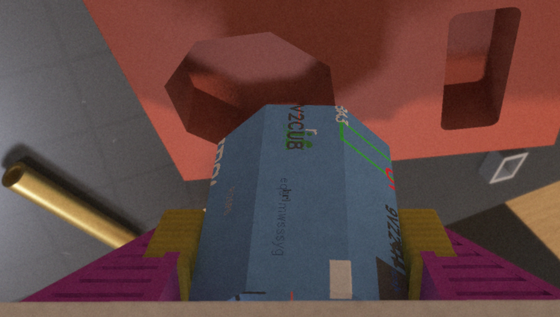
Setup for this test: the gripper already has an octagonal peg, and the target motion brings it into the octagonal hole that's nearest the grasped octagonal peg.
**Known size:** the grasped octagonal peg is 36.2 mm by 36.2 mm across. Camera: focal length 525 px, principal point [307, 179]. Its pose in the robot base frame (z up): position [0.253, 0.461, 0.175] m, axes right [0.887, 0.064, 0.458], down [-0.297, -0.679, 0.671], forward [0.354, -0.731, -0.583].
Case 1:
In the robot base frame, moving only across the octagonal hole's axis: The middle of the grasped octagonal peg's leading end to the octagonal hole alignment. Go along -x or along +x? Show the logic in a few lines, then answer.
Move right ≈ -12.3 mm, along [0.90, 0.00, 0.44]
Move farther from the camera ≈ 2.0 mm, along [0.05, -0.99, -0.10]
x: -12.3 × 0.9 + 2.0 × 0.05 = -11.0 mm
Final answer: -x

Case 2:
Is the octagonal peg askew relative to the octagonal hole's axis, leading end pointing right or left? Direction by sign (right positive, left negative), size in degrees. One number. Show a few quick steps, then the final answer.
Leading end at [303, 168]
30 mm back along its center line: [300, 286]
If it were straight, that would be at [304, 294]
The difference has a component of 5.4 px left
At about 5.37 px/mm, that's 5.4 / 5.37 = 1.0 mm
Its rear end leans asin(1.0 / 30) = 2° that way, so its leading end points right
Final answer: 2

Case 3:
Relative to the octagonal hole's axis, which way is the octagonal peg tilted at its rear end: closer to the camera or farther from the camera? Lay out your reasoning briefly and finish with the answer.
Leading end at [303, 168]
30 mm back along its center line: [300, 286]
If it were straight, that would be at [304, 294]
The difference has a component of 7.3 px closer to the camera
At about 2.32 px/mm, that's 7.3 / 2.32 = 3.1 mm
Its rear end leans asin(3.1 / 30) = 6° that way, so its leading end points farther from the camera
Final answer: closer

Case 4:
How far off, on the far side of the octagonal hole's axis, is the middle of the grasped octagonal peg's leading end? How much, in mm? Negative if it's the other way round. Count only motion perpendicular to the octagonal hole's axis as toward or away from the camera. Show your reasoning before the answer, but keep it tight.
Leading end at [303, 168], octagonal hole at [253, 101]
Gap along the axis ≈ 22.2 mm
Pushed straight in, it lands at [303, 97]
Its miss has a component of 5.7 px closer to the camera
Scale that way ≈ 2.89 px/mm
Offset = 5.7 / 2.89 = 2.0 mm
Final answer: -2.0

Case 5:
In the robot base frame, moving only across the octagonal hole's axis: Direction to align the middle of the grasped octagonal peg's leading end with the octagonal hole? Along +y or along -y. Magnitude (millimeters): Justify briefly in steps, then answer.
Move right ≈ -12.3 mm, along [0.90, 0.00, 0.44]
Move farther from the camera ≈ 2.0 mm, along [0.05, -0.99, -0.10]
y: -12.3 × 0.0 + 2.0 × -0.99 = -2.0 mm
Final answer: 2.0 mm -y

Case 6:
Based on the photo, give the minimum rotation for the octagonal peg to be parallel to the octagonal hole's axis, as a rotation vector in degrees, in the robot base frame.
[5, 2, 3]

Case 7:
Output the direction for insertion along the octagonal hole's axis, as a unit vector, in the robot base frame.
[0.44, 0.11, -0.89]
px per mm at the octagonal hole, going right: 4.0
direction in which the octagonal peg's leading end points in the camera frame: [0.02, -0.73, 0.68]
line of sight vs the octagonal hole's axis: 45°
